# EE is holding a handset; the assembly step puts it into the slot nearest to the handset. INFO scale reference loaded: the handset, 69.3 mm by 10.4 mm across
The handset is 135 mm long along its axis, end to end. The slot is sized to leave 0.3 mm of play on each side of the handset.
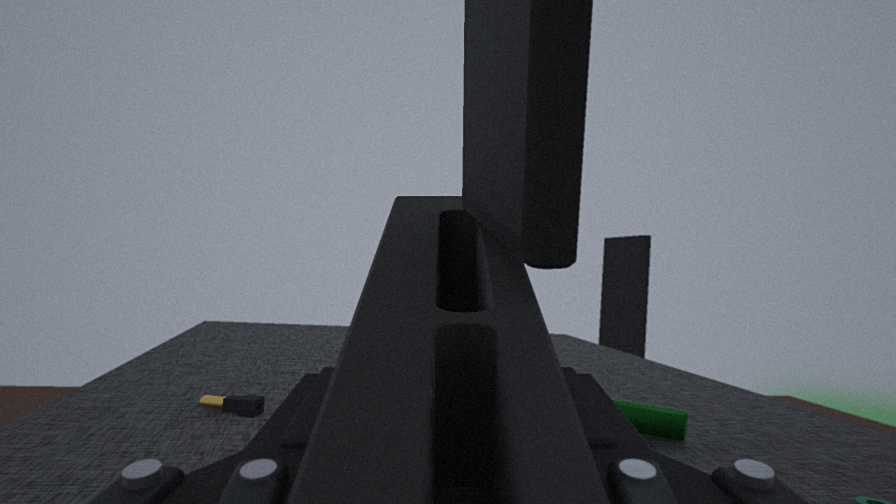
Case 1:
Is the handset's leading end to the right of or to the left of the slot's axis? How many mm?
right, 11.0 mm

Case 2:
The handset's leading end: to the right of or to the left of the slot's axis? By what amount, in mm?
right, 11.0 mm

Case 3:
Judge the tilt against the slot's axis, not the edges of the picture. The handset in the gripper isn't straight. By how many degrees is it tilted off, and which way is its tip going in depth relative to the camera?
6°, tip toward the camera

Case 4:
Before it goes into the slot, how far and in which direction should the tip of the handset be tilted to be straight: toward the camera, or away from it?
6° away from the camera

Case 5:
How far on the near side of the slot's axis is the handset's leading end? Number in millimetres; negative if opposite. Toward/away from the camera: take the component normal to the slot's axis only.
-1.1

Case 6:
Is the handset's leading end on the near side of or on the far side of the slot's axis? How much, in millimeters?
far side, 1.1 mm

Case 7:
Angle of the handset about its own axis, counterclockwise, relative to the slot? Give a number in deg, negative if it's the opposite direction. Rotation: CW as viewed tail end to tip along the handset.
+9

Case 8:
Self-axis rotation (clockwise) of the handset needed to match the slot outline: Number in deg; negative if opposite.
+9
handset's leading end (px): [506, 231]
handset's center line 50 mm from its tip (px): [513, 8]
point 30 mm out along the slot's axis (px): [461, 122]
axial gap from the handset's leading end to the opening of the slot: 4.3 mm
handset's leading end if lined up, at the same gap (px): [460, 231]
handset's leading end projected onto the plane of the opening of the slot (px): [506, 247]
